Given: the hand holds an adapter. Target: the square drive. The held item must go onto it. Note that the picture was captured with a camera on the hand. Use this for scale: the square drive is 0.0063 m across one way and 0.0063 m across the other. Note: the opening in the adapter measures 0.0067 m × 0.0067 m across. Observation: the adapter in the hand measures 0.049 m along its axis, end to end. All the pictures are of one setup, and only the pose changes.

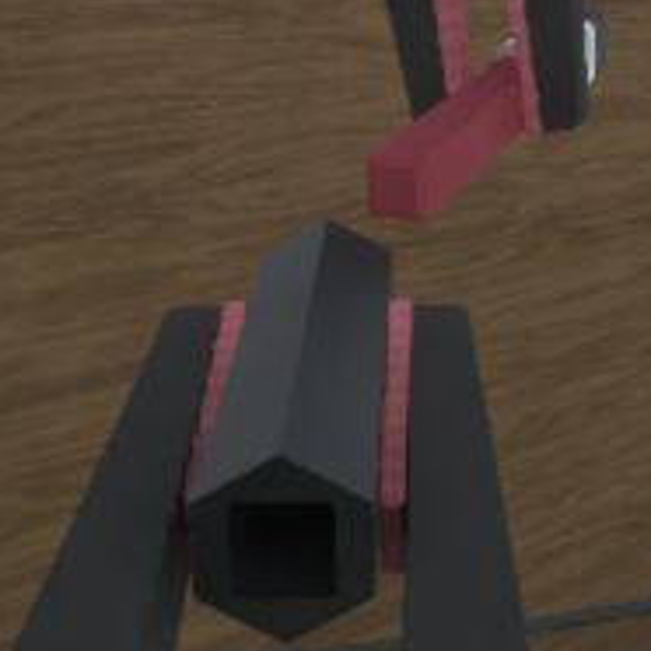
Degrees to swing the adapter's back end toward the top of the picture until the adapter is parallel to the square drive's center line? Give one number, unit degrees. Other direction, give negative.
0
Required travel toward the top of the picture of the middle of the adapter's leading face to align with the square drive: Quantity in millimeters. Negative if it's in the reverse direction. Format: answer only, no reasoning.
3.8
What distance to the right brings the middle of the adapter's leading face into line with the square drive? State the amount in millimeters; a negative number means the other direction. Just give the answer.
-0.3
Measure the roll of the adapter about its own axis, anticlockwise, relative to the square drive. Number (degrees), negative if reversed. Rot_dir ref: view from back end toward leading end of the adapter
-1
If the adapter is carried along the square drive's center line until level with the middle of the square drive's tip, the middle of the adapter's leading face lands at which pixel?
(397, 226)
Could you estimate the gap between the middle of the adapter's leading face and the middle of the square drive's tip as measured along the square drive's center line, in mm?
18.9 mm

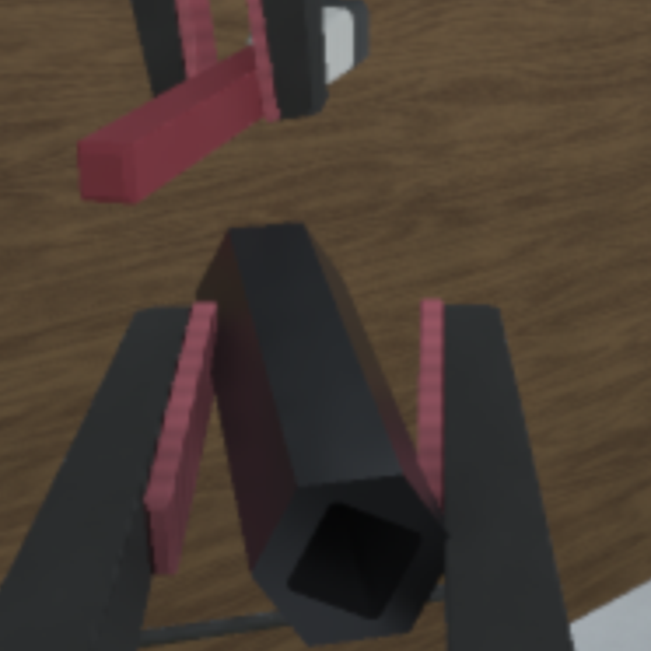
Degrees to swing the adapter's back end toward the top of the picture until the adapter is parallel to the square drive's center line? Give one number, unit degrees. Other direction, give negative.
2
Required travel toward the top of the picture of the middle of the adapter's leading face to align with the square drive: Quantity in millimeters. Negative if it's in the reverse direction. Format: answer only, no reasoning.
3.7
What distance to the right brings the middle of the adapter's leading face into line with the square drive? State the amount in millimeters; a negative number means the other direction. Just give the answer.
-23.6
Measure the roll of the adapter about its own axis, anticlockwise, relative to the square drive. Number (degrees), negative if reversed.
-29
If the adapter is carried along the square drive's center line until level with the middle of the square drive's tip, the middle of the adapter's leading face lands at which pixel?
(327, 229)
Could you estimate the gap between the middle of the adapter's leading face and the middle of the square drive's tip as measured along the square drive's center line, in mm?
16.5 mm

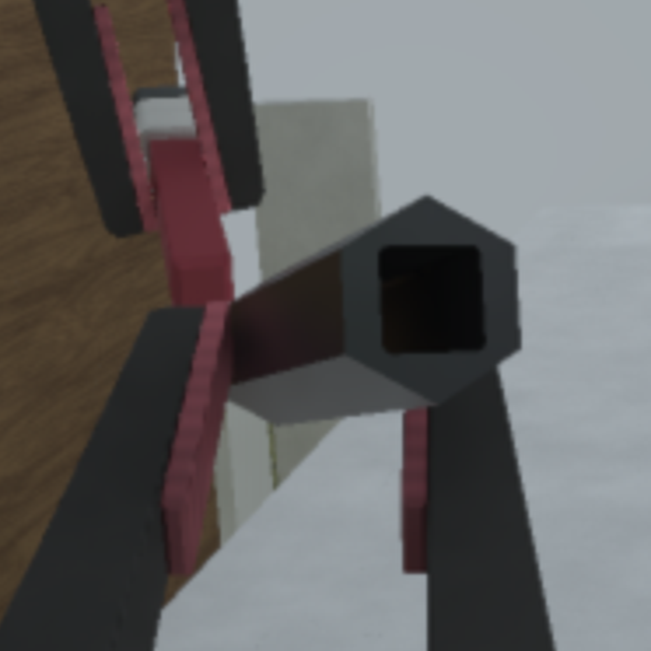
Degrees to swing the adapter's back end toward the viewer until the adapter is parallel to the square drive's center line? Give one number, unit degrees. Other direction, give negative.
-22
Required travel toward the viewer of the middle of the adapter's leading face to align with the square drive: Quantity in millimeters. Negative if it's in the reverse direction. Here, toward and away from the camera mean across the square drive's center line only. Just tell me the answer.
-1.5
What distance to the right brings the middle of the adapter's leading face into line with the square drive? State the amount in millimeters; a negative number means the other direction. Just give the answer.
-4.8
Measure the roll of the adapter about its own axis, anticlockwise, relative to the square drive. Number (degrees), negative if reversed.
-4
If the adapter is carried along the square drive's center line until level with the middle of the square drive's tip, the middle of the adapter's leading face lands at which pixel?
(245, 262)
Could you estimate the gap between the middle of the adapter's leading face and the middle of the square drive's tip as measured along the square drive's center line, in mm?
25.6 mm

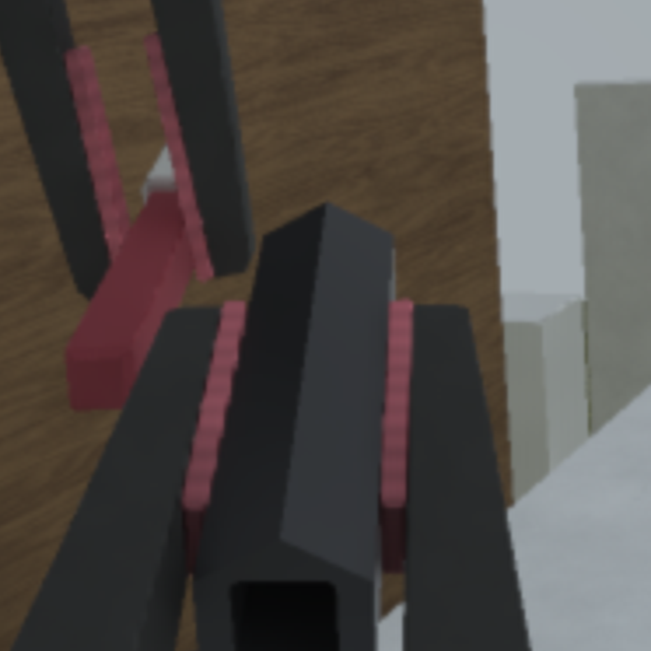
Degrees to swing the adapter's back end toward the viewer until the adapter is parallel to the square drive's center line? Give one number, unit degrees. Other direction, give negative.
8
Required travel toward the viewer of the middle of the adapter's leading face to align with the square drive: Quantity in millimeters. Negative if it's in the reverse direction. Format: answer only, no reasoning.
-18.2
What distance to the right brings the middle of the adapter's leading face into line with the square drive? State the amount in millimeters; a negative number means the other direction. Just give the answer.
-16.1
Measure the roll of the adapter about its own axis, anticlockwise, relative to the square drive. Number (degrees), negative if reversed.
-1
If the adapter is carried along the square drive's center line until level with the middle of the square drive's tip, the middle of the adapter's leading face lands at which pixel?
(330, 261)
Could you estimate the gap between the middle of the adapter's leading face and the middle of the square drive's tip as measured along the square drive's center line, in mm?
1.4 mm

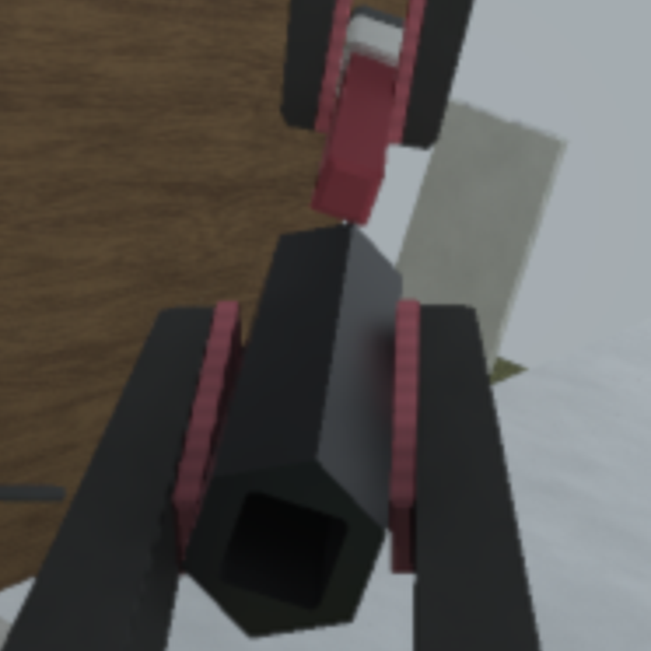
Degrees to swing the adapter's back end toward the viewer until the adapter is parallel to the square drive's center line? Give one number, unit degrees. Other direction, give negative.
0
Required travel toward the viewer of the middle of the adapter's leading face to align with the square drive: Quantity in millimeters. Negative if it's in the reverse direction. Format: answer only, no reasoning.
0.1
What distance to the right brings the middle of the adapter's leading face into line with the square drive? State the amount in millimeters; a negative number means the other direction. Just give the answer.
0.0
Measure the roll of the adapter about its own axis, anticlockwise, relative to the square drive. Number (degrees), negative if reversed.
0
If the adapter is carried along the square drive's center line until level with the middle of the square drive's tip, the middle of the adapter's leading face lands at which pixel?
(346, 194)
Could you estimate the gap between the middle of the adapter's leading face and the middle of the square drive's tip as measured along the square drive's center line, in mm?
28.4 mm

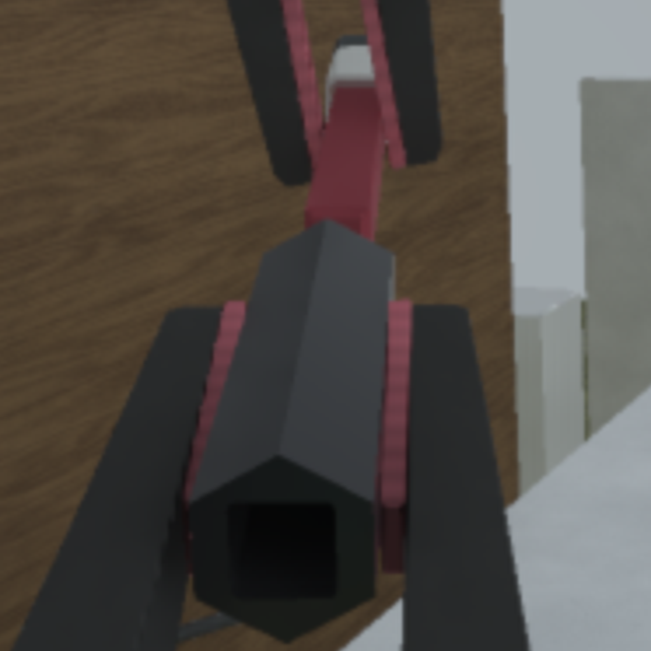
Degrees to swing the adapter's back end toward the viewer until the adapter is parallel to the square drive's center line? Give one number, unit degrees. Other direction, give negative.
0
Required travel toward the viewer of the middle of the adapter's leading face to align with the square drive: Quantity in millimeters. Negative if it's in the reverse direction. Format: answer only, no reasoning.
0.0
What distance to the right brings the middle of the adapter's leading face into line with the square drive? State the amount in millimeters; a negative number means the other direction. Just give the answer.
0.0
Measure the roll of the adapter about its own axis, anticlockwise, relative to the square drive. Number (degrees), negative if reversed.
0
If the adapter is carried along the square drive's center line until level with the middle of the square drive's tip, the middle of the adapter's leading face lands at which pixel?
(337, 241)
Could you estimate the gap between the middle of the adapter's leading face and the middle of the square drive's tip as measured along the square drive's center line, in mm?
13.2 mm

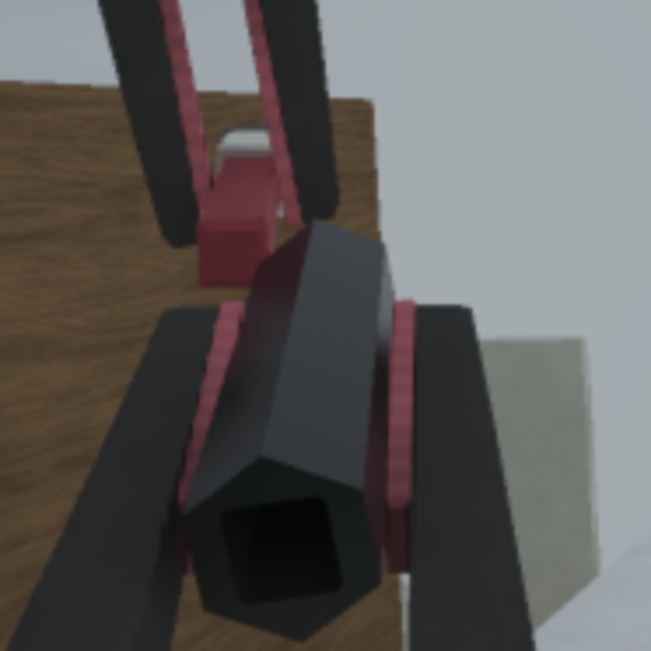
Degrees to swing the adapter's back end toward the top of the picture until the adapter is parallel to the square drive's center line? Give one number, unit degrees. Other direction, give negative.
9
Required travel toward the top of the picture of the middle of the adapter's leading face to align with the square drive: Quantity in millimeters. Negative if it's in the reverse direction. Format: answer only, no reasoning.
2.7
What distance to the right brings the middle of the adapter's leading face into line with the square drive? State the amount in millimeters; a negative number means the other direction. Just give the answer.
-8.5
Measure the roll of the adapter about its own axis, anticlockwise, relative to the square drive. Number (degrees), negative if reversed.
9
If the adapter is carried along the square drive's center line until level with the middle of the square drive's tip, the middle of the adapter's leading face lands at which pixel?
(328, 284)
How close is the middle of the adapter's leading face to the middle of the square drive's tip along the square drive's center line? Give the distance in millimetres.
Hard to tell from nearly end-on: about 0 to 10 mm. A look from the side would settle it.

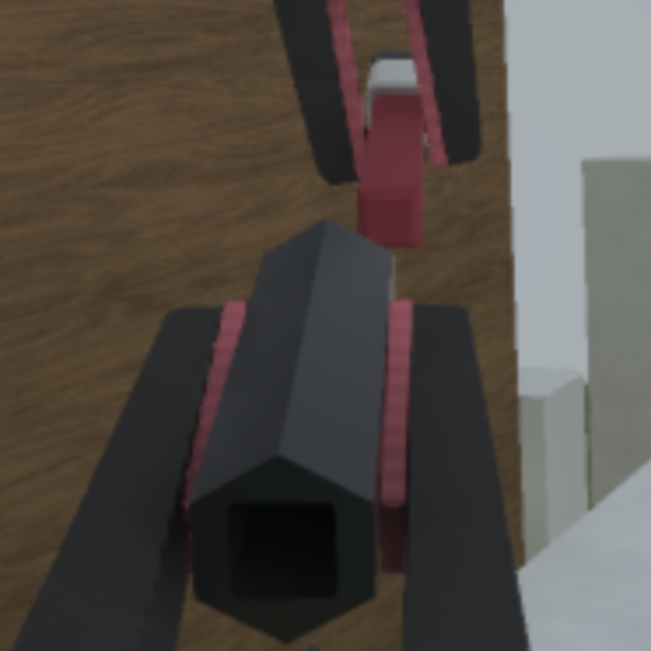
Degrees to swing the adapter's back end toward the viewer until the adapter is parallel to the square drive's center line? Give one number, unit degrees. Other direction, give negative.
3
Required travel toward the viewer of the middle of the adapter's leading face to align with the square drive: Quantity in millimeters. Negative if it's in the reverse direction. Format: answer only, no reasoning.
2.0
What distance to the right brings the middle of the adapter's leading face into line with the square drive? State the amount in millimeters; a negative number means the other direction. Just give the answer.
4.5
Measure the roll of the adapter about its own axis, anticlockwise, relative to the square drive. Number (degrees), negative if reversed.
0
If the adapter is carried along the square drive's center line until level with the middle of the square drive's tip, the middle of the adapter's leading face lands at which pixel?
(340, 232)
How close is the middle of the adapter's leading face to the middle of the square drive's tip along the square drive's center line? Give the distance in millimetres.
Hard to tell from nearly end-on: about 10 to 28 mm. A look from the side would settle it.
